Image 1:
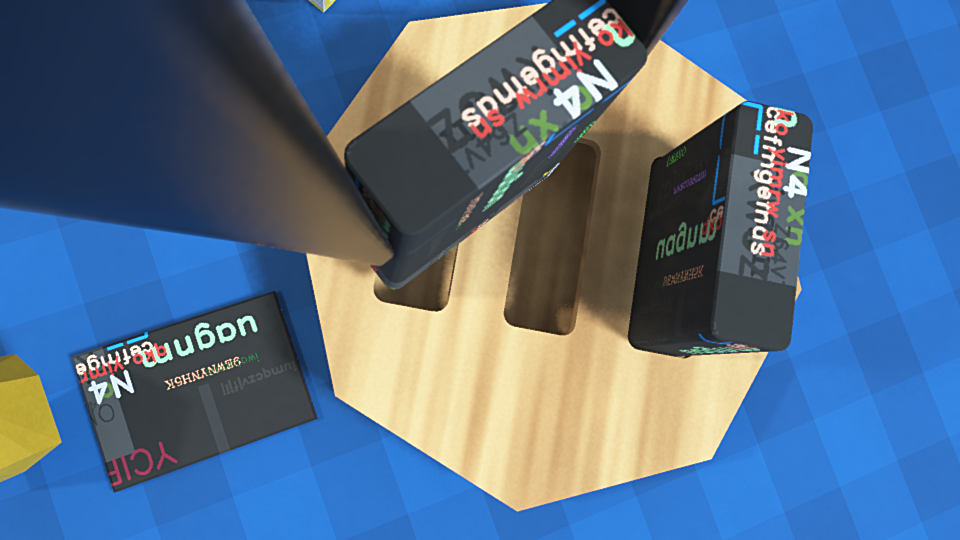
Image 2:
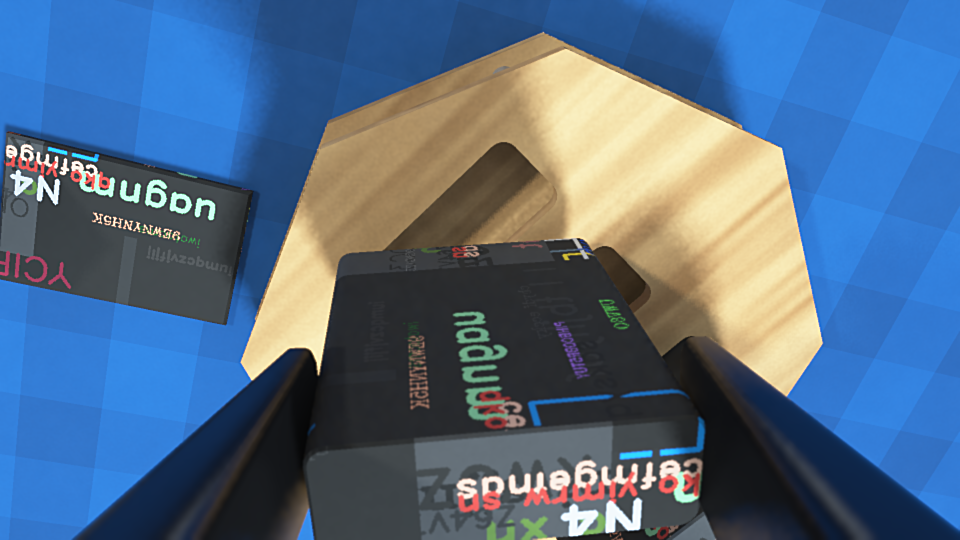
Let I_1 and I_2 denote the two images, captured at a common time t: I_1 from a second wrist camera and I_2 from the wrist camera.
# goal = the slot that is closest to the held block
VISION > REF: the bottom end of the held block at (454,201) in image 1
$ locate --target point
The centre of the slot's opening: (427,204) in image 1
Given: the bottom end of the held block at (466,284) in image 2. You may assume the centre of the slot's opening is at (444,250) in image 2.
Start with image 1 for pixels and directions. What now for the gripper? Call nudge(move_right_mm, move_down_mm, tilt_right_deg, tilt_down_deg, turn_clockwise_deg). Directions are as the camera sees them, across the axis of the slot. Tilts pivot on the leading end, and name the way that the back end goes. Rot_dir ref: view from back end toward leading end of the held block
nudge(-4.6, -0.7, 1, 1, -42)
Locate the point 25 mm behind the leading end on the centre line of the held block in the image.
(471,166)
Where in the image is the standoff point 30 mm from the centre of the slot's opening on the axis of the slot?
(446,167)
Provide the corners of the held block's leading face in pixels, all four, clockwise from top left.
(345,235), (512,113), (557,169), (392,294)
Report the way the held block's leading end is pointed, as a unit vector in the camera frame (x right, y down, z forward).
[-0.15, 0.15, 0.98]
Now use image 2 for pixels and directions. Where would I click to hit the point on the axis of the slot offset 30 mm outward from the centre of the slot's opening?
(458,330)
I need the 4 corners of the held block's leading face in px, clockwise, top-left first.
(336,252), (589,236), (587,314), (345,332)
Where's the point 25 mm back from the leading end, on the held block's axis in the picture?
(481,354)
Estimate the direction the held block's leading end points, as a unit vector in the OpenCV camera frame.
[-0.10, -0.38, 0.92]
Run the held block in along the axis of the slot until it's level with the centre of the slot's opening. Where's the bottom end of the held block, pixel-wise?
(462,266)
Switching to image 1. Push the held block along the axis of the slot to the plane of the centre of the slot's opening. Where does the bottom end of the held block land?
(449,209)
